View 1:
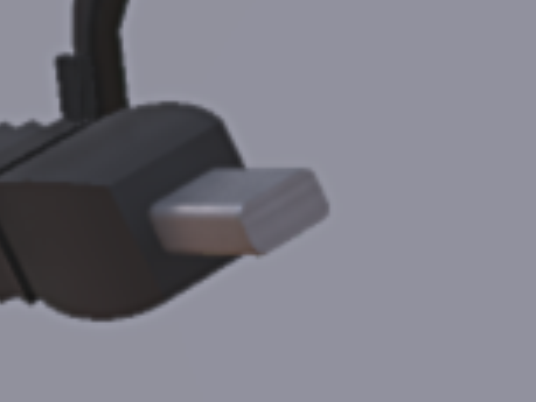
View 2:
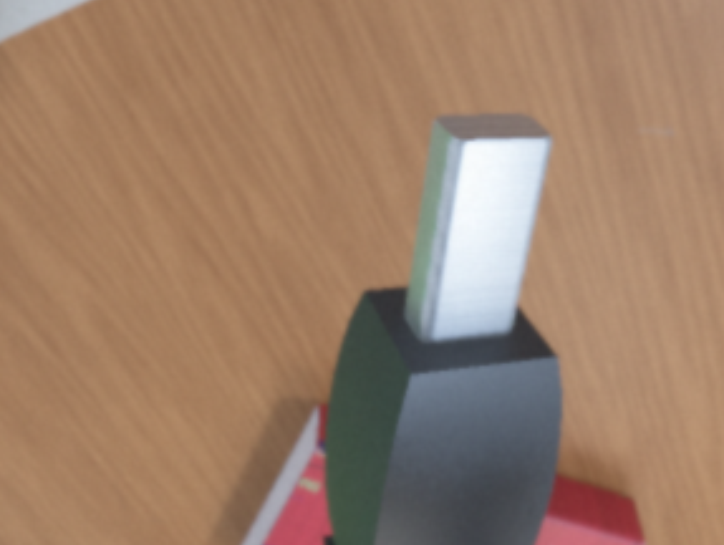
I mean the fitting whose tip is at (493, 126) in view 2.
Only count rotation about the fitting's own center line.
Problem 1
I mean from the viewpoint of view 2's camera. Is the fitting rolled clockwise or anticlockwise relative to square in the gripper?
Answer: anticlockwise

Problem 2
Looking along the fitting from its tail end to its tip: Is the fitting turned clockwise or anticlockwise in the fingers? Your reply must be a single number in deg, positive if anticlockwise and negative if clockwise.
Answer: -18.1

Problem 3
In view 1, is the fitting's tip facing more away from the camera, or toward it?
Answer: toward
